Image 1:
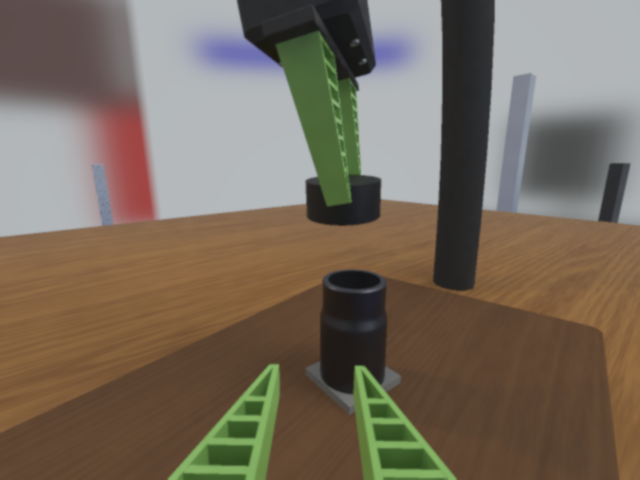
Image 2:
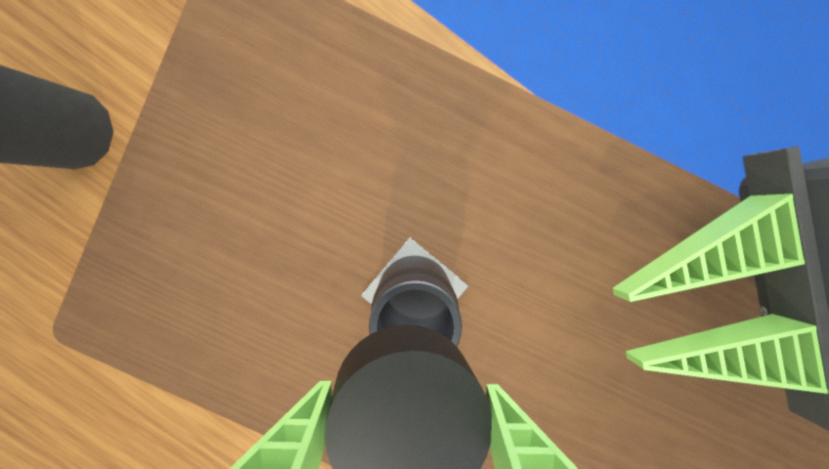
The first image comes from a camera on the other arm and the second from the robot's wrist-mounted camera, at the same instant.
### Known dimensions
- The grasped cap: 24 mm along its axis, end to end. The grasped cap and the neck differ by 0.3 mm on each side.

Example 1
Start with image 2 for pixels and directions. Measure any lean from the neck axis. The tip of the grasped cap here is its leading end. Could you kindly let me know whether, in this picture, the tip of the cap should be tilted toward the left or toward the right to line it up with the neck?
The tip should be tilted toward the right.
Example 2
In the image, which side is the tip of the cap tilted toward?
Left
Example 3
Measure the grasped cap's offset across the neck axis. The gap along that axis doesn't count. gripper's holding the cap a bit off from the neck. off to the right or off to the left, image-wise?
to the left
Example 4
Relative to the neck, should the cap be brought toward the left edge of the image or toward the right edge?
It should be brought toward the right edge.
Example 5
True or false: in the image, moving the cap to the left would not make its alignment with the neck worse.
False
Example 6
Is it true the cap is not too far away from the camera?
No
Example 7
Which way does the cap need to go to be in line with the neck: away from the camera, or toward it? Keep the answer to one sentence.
It needs to go toward the camera.
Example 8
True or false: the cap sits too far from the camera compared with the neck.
True
